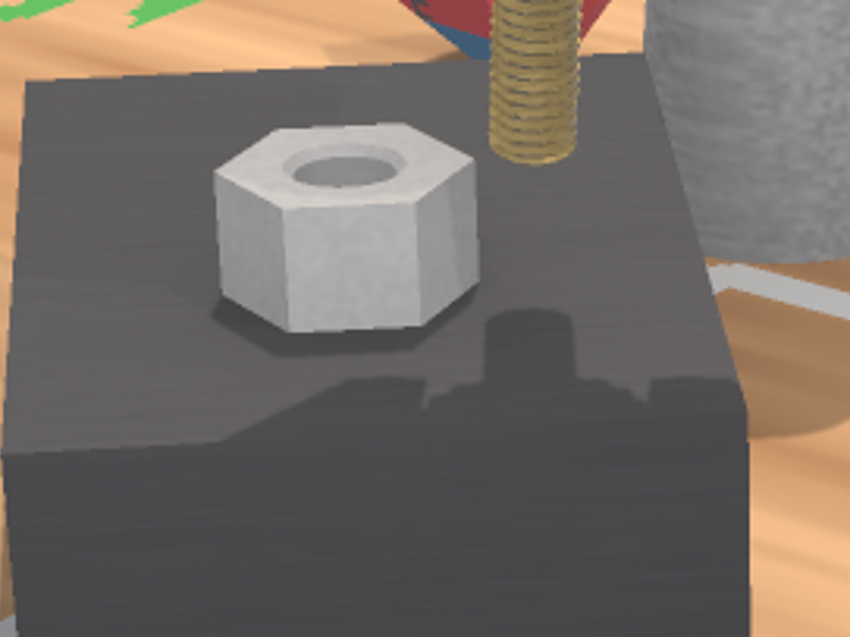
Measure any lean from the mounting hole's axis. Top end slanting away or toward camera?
toward
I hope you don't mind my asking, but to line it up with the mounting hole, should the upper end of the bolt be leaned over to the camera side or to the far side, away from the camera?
Far side
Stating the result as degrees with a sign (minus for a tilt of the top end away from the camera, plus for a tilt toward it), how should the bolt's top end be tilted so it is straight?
-10°
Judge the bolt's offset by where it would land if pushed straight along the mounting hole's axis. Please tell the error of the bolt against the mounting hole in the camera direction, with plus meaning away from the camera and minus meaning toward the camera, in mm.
-1.9 mm
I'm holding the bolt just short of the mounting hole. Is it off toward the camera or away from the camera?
It's off toward the camera.
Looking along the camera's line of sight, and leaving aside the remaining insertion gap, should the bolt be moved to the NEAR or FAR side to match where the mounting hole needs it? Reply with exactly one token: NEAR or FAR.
FAR
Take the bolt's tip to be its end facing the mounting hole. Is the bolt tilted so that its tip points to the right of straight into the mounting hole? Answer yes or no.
no
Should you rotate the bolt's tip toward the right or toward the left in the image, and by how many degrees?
Toward the right, 3°
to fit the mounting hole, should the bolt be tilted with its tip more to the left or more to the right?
right
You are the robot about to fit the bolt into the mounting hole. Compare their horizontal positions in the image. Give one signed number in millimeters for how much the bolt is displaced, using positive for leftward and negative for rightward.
-10.5 mm
